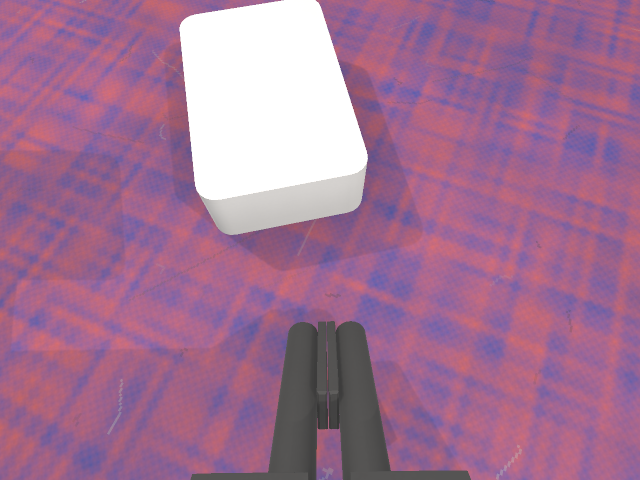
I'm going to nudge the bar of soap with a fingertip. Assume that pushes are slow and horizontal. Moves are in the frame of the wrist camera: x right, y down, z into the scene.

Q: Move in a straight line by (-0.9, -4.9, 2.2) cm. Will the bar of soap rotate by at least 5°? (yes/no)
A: no

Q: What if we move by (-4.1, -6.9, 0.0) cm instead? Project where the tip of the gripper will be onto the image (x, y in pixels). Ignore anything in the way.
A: (183, 95)

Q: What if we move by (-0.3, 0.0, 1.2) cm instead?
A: (315, 327)
